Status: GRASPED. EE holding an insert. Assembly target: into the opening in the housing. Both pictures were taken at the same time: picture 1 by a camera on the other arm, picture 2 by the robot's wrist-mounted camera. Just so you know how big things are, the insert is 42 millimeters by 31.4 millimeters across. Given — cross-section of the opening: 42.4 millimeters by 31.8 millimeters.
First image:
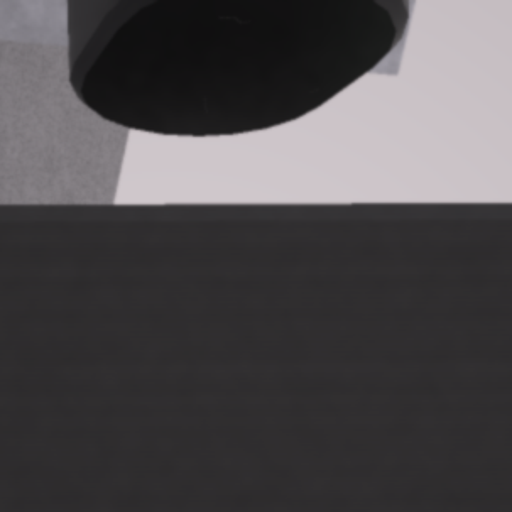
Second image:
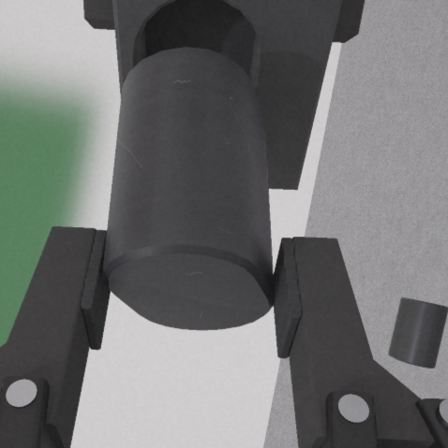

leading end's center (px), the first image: [229, 71]
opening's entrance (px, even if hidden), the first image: [227, 212]
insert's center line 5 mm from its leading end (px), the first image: [227, 25]
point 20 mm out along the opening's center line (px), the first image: [229, 17]
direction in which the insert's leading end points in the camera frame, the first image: [0.03, 1.00, 0.01]
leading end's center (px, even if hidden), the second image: [196, 112]
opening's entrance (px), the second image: [197, 81]
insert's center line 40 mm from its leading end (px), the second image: [192, 256]
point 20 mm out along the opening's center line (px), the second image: [195, 125]
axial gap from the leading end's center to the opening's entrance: 14.7 mm
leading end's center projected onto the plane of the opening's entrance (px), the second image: [197, 81]
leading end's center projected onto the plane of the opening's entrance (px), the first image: [227, 212]
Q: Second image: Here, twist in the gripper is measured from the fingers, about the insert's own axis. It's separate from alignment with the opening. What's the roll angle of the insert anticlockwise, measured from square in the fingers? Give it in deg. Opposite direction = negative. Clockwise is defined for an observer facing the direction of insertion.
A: +21.4
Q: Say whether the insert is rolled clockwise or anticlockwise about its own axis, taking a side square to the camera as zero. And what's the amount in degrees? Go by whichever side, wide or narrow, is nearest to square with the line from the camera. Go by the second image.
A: anticlockwise, 20.8 degrees
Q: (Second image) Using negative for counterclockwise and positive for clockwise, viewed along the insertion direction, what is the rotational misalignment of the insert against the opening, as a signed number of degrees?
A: -21.5°
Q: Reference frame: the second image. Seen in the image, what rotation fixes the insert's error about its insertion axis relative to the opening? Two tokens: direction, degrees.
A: clockwise 21.5
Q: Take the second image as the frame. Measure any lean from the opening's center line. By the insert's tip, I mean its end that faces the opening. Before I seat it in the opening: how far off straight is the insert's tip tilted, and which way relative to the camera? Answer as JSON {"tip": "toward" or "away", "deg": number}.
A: {"tip": "toward", "deg": 14.4}
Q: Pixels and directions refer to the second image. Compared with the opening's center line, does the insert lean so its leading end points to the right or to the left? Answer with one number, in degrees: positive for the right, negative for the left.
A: -1.3
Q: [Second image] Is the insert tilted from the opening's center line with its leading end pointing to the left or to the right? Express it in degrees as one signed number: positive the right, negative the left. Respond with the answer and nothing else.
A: -1.3
